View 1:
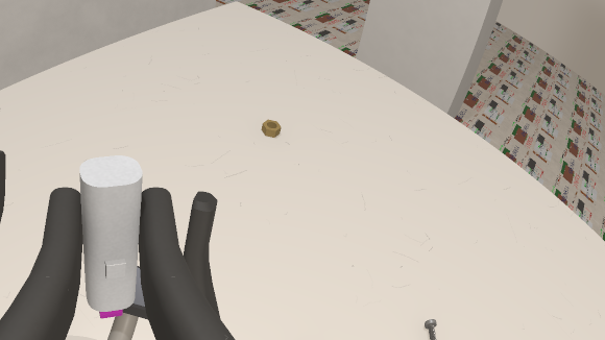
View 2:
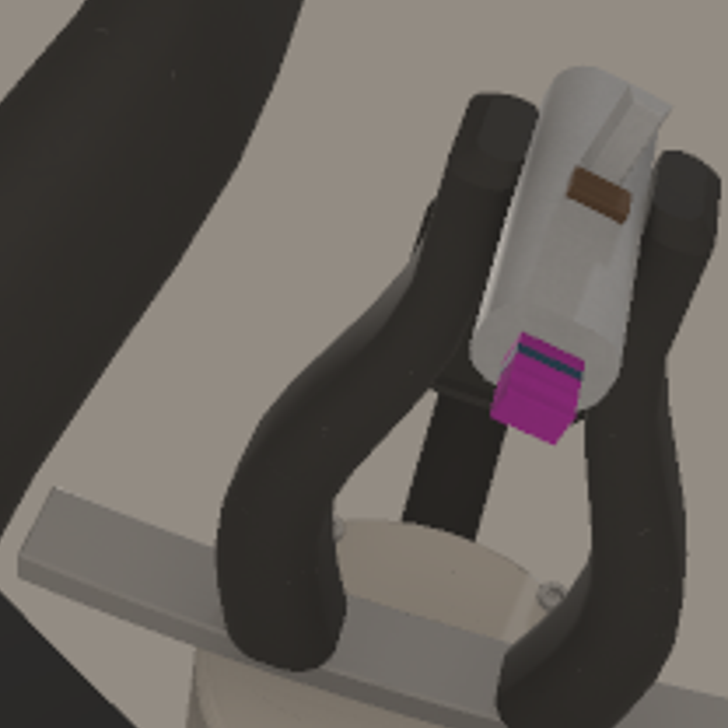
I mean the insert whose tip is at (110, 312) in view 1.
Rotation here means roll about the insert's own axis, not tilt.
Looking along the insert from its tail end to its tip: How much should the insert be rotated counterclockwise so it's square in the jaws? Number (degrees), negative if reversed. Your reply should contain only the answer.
-11

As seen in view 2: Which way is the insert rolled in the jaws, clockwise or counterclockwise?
clockwise

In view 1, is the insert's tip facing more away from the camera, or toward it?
away

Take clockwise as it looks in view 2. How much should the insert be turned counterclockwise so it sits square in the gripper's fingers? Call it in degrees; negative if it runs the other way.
+11
